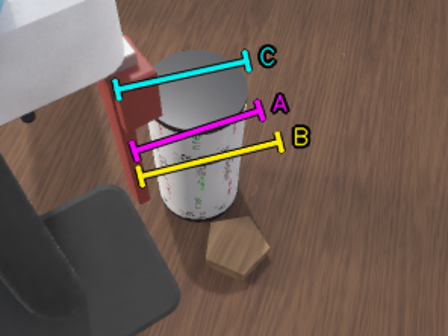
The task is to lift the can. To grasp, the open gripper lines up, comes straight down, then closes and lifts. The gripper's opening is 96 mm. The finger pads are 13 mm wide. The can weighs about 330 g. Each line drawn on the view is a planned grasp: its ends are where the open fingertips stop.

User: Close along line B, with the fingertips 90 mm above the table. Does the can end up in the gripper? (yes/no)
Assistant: no
